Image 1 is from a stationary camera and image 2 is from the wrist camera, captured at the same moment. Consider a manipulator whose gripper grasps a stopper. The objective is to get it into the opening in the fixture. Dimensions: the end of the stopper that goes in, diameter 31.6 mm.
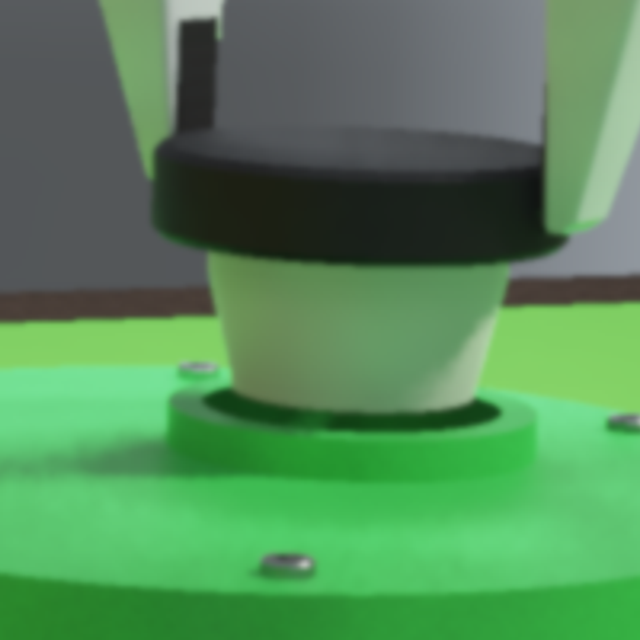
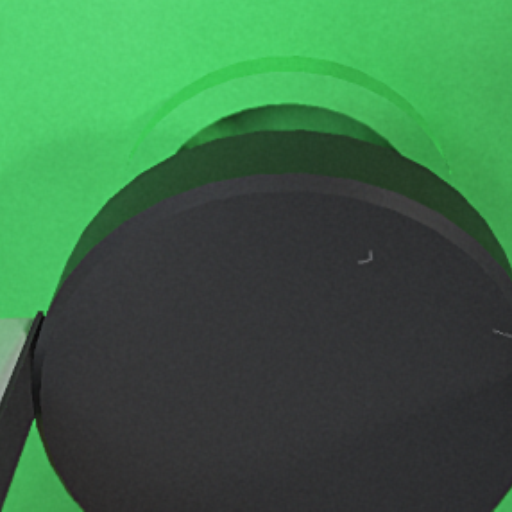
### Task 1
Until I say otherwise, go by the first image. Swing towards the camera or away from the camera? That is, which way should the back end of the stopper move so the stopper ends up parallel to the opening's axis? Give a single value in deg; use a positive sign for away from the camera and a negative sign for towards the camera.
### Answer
0
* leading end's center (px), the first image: (352, 390)
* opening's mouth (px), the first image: (351, 405)
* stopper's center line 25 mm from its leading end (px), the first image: (362, 157)
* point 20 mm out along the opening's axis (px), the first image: (359, 219)
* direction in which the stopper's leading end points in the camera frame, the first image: [-0.03, 0.99, 0.16]
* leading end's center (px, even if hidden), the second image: (287, 240)
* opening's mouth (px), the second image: (287, 232)
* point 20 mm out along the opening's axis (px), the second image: (287, 350)
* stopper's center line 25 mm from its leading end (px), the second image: (288, 402)
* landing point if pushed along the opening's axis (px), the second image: (287, 232)
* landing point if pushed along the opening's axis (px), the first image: (351, 405)
